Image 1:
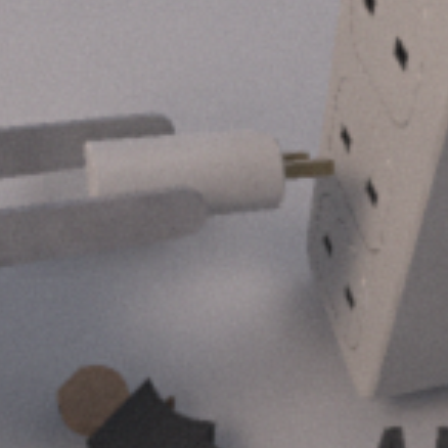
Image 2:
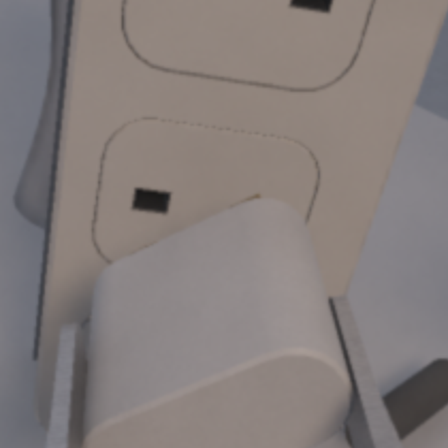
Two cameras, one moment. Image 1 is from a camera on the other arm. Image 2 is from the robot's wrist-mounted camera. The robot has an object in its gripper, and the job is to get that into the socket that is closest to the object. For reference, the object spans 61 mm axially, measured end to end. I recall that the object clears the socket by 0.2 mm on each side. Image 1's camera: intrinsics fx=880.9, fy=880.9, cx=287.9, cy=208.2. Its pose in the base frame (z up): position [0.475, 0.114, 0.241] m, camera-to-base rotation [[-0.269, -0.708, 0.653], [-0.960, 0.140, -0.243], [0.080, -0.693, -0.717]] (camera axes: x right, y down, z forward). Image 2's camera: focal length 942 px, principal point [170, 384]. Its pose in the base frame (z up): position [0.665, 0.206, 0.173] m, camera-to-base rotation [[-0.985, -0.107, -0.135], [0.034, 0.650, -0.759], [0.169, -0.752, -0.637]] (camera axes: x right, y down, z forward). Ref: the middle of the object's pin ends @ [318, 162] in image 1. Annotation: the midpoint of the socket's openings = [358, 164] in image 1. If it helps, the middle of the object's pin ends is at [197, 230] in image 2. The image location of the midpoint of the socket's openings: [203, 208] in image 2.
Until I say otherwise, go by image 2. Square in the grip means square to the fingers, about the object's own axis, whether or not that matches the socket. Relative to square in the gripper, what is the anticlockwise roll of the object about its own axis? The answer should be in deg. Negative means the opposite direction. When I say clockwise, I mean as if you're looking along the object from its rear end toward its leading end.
21

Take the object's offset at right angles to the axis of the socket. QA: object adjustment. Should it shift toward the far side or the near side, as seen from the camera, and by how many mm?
Far side, 1.5 mm

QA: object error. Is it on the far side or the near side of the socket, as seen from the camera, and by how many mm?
Near side, 1.5 mm

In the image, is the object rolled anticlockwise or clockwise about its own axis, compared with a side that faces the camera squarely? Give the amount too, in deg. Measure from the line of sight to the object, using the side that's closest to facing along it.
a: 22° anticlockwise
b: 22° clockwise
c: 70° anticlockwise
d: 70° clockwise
a

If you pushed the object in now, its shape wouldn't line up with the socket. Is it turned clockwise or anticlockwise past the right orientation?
It's turned anticlockwise past it.

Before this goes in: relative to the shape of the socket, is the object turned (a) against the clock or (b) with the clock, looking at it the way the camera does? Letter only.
a
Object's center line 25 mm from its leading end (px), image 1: [228, 170]
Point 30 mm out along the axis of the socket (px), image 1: [252, 179]
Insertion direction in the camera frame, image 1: [0.96, -0.14, 0.24]
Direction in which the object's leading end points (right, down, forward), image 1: [0.96, -0.10, 0.26]
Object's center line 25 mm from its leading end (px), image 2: [203, 300]
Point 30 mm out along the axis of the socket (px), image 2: [213, 291]
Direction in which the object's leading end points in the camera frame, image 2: [-0.02, -0.62, 0.79]
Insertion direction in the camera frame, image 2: [-0.03, -0.65, 0.76]
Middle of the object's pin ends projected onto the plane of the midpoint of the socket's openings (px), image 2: [194, 202]
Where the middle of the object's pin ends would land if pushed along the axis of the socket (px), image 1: [356, 157]
